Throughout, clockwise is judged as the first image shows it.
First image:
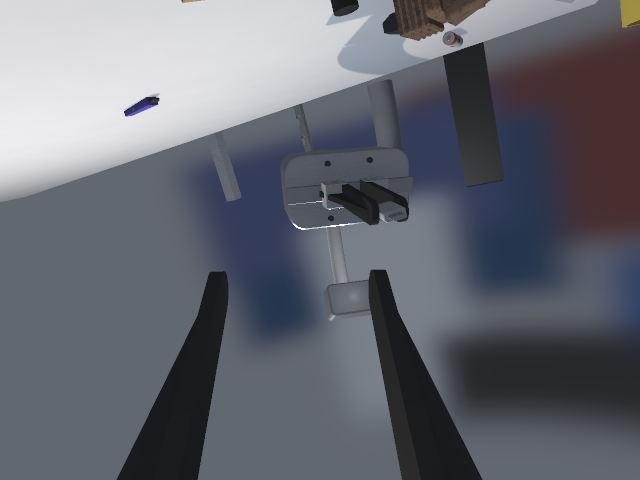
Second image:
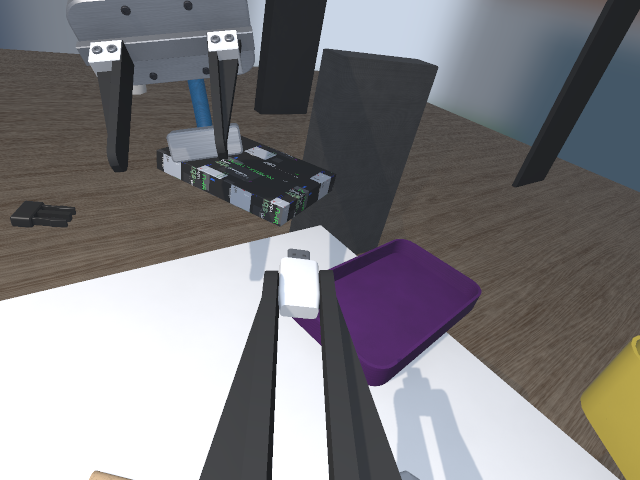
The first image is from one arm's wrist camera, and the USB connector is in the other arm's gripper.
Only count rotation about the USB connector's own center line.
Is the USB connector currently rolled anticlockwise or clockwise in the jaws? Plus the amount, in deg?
10° anticlockwise
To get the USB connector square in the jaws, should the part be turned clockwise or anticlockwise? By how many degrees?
10° clockwise
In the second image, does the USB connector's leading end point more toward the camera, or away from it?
Away
